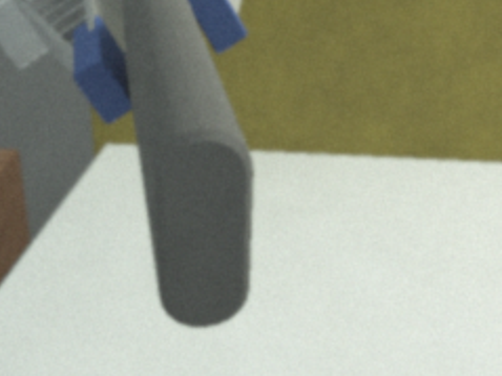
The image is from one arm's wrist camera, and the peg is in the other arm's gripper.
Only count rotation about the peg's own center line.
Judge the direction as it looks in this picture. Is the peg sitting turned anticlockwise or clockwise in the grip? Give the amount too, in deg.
30 degrees clockwise
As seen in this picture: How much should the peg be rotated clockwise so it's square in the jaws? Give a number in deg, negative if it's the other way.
-30
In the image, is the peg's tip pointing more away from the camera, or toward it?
toward
